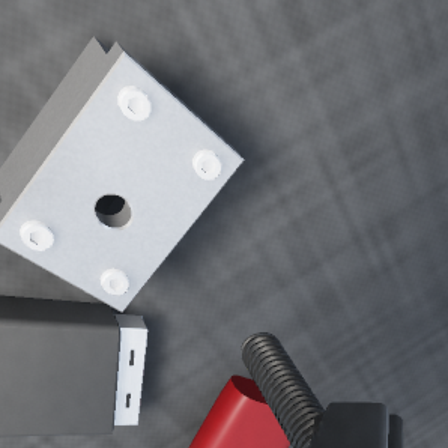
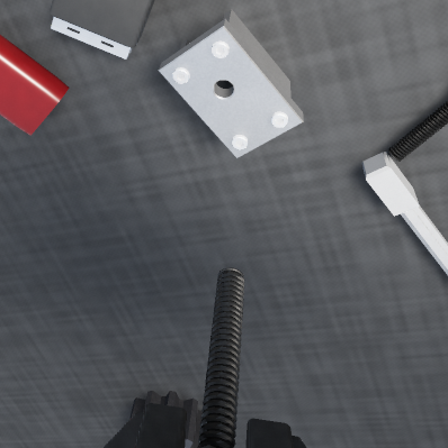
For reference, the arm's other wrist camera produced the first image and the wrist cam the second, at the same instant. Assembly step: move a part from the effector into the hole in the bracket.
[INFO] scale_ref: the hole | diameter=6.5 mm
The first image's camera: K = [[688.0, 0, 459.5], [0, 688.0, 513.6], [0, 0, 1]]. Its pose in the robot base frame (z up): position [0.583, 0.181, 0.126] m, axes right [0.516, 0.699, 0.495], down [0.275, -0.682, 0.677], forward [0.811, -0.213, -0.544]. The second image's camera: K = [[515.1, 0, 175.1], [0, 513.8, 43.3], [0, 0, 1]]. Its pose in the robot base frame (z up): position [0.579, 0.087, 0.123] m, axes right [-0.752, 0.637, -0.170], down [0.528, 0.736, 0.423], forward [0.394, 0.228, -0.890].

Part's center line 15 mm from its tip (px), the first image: (299,413)
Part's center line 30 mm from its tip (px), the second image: (217,429)
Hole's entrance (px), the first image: (113,212)
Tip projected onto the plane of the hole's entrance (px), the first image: (146,165)
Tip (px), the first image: (260,349)
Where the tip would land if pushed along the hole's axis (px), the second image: (246,113)

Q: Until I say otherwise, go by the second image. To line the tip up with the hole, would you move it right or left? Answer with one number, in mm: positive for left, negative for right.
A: 8.1
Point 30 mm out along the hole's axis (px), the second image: (213,145)
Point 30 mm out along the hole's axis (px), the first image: (152,289)
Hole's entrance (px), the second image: (223,89)
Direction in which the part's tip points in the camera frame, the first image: [-0.49, -0.68, 0.54]
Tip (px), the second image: (231,276)

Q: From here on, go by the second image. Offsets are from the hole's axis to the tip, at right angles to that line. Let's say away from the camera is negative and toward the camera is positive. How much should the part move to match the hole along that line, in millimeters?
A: +7.8 mm

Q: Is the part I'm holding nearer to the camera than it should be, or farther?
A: It's farther than it should be.

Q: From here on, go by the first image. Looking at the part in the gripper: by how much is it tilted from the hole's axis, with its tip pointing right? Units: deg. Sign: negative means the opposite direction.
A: 0
